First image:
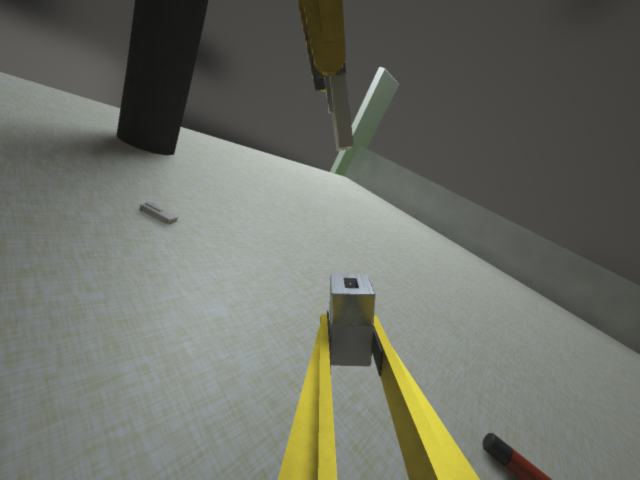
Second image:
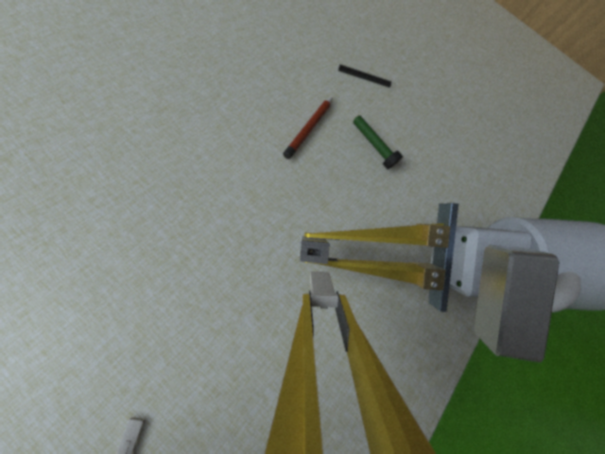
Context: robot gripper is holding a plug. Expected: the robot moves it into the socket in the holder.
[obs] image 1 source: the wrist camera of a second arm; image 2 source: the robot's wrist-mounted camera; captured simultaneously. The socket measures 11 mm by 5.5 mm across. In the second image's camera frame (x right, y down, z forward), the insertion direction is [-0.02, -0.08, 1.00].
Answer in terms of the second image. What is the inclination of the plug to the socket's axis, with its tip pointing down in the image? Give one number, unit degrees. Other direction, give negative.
-9
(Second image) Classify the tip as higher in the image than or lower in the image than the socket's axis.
lower
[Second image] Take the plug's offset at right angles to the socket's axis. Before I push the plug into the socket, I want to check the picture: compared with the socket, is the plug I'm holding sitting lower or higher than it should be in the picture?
lower
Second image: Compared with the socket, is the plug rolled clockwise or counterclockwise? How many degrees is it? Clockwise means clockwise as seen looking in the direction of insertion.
4° counterclockwise
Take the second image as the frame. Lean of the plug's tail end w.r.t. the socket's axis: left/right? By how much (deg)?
0°
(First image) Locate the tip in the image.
[344, 149]
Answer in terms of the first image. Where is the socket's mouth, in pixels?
[350, 282]
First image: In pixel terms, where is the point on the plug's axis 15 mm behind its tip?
[339, 103]
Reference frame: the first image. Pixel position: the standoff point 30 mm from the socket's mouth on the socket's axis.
[353, 207]
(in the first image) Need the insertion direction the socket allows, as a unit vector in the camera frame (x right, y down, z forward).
[-0.01, 0.97, 0.23]
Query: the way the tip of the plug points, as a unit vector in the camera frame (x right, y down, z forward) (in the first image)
[0.15, 0.96, 0.23]
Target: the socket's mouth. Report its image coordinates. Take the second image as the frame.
[314, 252]
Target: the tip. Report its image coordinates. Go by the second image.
[319, 275]
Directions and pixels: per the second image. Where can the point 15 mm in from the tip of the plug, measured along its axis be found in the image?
[321, 288]
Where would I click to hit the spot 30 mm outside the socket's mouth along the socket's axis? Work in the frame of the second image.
[317, 260]
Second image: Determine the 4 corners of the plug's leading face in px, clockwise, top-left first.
[310, 271], [329, 271], [328, 280], [309, 279]
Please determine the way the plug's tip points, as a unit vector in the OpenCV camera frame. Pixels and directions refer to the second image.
[-0.02, -0.23, 0.97]
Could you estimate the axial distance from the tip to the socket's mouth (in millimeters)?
51
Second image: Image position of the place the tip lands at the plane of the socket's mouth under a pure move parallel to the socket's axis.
[313, 257]
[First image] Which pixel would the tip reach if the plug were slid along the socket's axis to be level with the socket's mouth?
[340, 282]
